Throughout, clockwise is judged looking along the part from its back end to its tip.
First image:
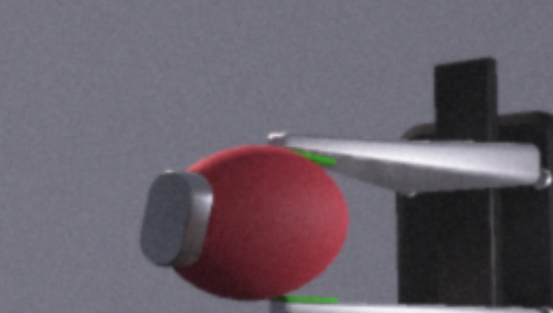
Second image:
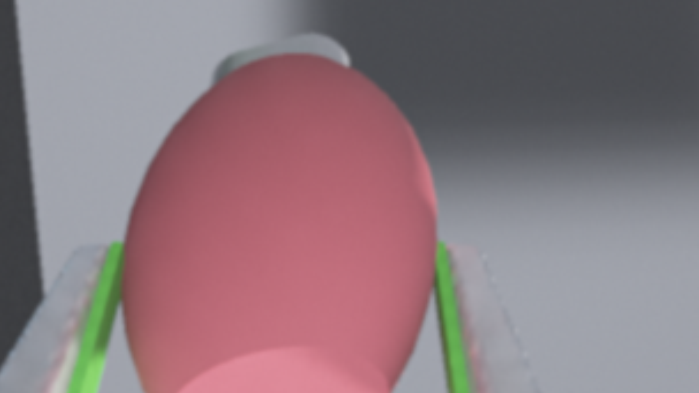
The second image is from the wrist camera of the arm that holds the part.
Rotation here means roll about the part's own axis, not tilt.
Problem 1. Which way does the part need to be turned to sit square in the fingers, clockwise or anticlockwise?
clockwise
